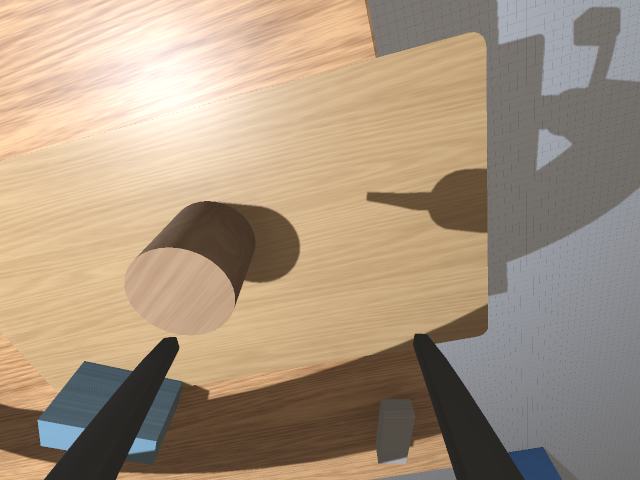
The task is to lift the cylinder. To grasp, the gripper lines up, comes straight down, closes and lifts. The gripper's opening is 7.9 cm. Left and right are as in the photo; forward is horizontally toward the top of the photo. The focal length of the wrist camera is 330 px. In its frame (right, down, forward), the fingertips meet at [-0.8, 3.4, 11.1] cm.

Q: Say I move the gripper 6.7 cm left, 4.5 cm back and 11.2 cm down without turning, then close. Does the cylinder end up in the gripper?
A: No

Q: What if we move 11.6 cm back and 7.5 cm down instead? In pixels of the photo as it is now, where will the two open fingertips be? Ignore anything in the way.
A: [252, 385] and [364, 384]

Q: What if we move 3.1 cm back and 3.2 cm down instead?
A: [218, 340] and [387, 338]

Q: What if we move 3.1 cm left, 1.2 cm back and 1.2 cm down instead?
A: [115, 340] and [319, 338]

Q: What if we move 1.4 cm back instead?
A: [186, 371] and [408, 368]
